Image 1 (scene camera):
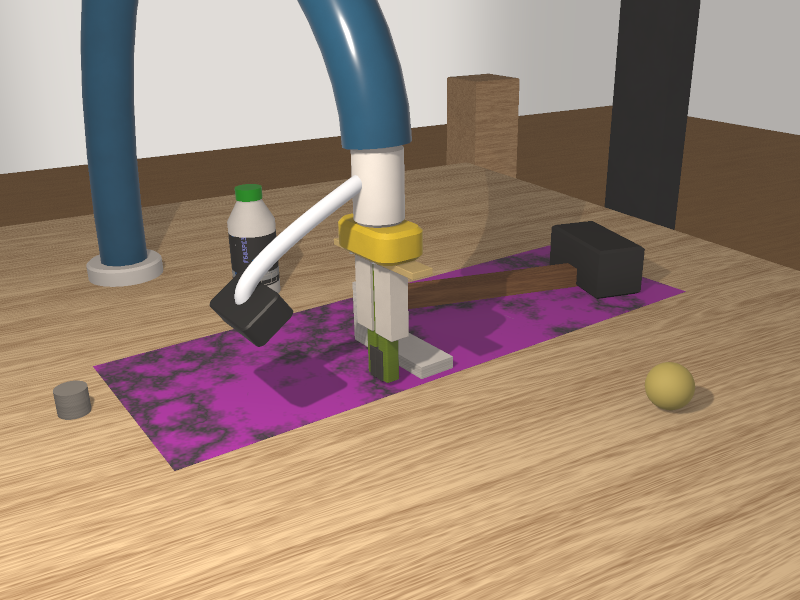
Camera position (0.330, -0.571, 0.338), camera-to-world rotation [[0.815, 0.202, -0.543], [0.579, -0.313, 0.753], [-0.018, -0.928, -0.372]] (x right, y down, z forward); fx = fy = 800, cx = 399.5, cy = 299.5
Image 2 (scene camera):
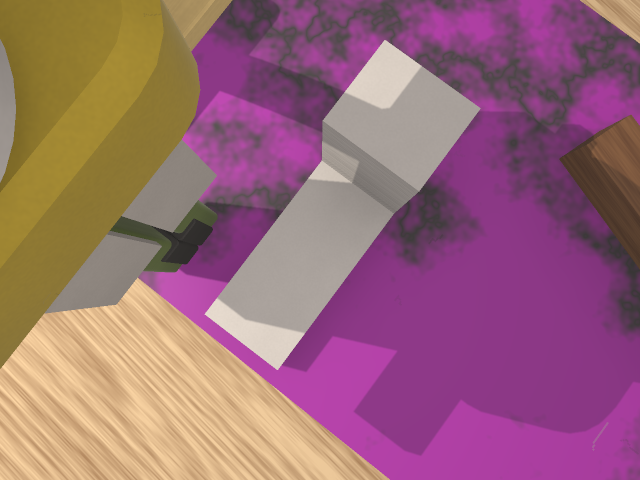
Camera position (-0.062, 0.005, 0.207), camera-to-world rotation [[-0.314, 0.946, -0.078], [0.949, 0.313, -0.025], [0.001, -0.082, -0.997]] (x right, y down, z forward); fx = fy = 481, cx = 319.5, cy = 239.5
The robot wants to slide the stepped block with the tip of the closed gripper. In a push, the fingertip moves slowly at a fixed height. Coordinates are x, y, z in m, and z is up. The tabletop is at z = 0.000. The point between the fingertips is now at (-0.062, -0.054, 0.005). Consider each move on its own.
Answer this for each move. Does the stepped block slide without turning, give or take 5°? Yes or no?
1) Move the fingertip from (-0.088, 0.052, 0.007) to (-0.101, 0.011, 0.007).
Yes
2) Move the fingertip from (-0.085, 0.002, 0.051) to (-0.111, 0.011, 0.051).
Yes
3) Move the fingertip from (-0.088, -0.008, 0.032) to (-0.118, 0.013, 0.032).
No
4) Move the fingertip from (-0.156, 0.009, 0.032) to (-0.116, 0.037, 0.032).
No
